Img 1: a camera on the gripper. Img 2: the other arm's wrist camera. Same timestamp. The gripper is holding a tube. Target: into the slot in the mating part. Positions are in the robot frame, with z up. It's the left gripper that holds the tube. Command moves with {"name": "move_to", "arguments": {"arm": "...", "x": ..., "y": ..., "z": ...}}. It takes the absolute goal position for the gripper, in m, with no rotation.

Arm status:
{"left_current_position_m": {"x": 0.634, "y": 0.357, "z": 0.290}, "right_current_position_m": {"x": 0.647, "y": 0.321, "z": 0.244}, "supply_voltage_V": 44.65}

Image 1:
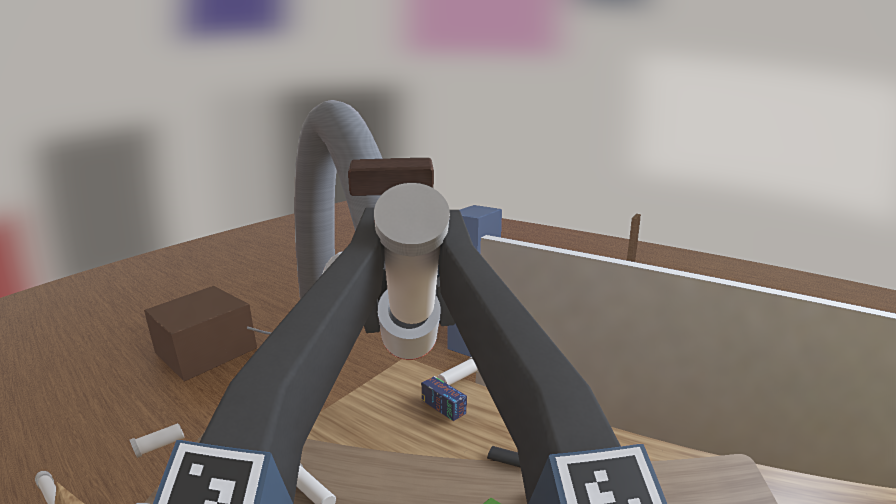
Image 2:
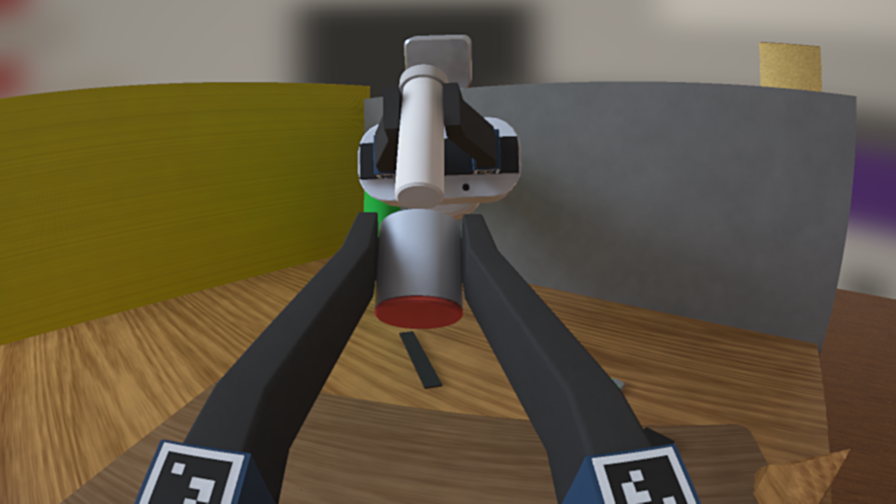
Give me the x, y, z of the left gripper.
{"x": 0.634, "y": 0.357, "z": 0.290}
